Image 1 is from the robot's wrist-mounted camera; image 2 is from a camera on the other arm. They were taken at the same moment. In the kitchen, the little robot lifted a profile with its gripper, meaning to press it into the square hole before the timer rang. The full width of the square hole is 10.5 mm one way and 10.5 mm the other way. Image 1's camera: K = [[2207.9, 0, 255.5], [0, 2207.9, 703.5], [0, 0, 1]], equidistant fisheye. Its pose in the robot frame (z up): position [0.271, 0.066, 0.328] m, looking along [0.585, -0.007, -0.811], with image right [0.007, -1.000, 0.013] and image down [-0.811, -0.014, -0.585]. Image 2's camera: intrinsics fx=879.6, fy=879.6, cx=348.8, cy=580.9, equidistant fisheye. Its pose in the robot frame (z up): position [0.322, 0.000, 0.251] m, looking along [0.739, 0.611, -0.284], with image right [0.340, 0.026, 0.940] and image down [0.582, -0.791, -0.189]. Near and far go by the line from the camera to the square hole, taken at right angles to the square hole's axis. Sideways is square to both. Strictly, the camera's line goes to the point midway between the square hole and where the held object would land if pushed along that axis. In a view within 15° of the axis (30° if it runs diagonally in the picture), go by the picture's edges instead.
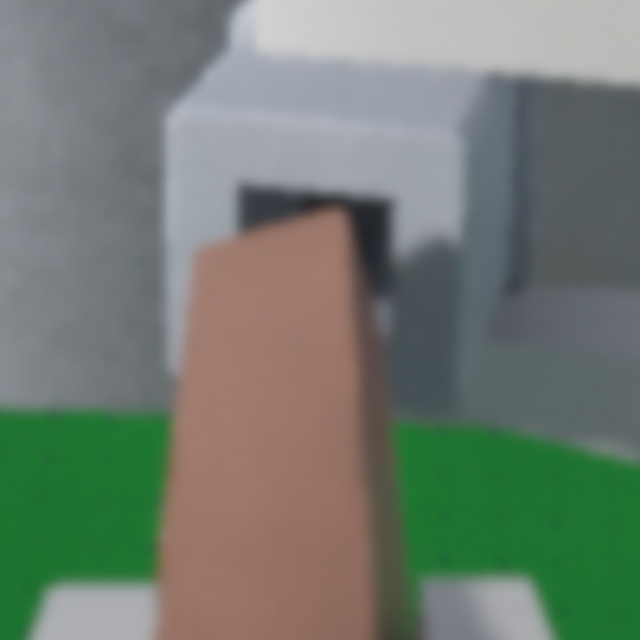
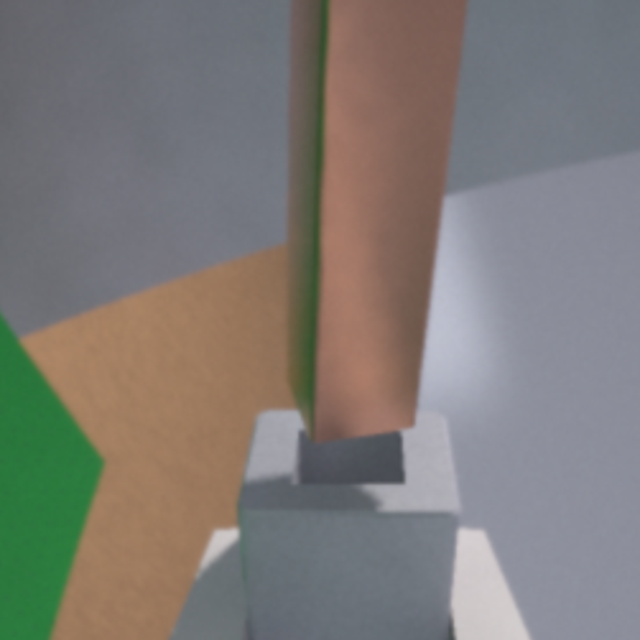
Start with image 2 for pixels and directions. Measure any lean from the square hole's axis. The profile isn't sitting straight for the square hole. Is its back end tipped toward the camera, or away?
Toward
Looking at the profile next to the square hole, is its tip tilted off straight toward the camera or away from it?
Its tip is tilted off away from the camera.
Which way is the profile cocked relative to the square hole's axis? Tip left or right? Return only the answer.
left
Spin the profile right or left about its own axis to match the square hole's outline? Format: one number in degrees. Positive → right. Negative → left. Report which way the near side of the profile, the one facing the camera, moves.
-17
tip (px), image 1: [289, 299]
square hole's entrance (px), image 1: [313, 264]
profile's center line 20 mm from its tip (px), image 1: [289, 431]
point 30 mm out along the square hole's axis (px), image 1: [186, 476]
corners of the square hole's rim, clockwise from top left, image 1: [235, 182], [395, 198], [390, 346], [236, 328]
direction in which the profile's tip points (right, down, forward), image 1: [0.01, -0.53, 0.85]
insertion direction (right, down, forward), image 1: [0.25, -0.55, 0.80]
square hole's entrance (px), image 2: [349, 455]
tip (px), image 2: [349, 400]
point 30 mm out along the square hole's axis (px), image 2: [350, 144]
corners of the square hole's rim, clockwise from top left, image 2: [298, 430], [401, 430], [405, 484], [291, 483]
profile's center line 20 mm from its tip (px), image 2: [361, 210]
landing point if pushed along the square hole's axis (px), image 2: [349, 454]
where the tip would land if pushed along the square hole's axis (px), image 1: [310, 264]
